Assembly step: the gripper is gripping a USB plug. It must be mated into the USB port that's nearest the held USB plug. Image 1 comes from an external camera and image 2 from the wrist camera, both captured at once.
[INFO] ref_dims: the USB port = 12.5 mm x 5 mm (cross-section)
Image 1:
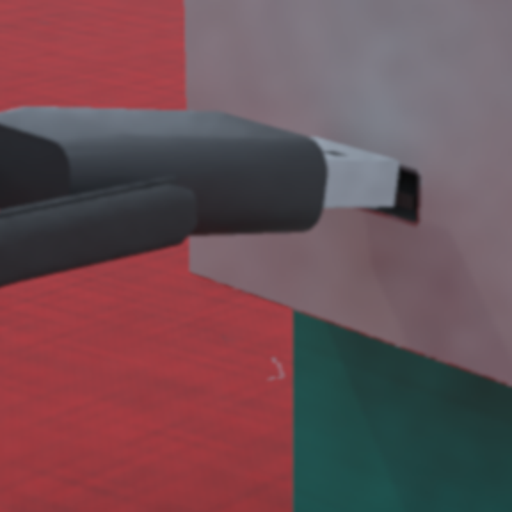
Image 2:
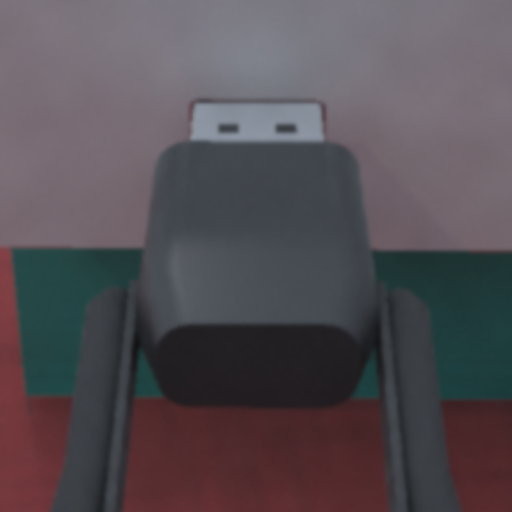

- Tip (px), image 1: (353, 171)
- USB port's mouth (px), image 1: (373, 185)
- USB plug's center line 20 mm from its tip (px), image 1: (196, 171)
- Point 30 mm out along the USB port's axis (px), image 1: (129, 240)
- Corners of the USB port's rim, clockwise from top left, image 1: (329, 147), (419, 173), (418, 223), (328, 196)
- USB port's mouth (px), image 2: (257, 124)
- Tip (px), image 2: (257, 123)
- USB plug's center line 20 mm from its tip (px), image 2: (257, 228)
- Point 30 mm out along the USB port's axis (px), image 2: (255, 336)
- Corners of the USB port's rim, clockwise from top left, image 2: (192, 102), (322, 103), (321, 145), (193, 144)
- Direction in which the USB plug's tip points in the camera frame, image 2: [-0.01, -0.39, 0.92]
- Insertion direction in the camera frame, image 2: [0.00, -0.53, 0.85]
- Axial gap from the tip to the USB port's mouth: 2.6 mm
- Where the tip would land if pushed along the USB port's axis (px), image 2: (257, 108)
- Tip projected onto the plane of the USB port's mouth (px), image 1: (373, 166)
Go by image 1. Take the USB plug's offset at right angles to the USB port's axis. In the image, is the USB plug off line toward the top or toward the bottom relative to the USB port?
Toward the top
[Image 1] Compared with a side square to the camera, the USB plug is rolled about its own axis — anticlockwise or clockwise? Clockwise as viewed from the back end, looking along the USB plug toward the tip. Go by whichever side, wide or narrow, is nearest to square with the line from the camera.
Clockwise
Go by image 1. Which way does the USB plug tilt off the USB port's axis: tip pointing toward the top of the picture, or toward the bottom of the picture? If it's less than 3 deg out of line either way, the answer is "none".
Down
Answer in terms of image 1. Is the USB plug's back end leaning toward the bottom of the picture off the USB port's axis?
No
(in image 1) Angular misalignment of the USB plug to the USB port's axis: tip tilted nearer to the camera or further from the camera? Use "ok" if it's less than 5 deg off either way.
ok
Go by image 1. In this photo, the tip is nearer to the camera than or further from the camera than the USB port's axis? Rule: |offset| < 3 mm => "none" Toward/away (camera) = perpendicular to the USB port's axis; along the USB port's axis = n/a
none
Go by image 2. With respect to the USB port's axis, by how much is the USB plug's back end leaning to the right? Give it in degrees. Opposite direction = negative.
0
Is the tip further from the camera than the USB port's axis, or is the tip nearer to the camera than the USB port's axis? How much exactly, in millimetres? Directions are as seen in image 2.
1.9 mm nearer
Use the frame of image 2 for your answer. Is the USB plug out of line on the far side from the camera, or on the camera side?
On the camera side, 1.9 mm.
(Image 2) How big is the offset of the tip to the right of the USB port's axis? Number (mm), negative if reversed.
-0.1
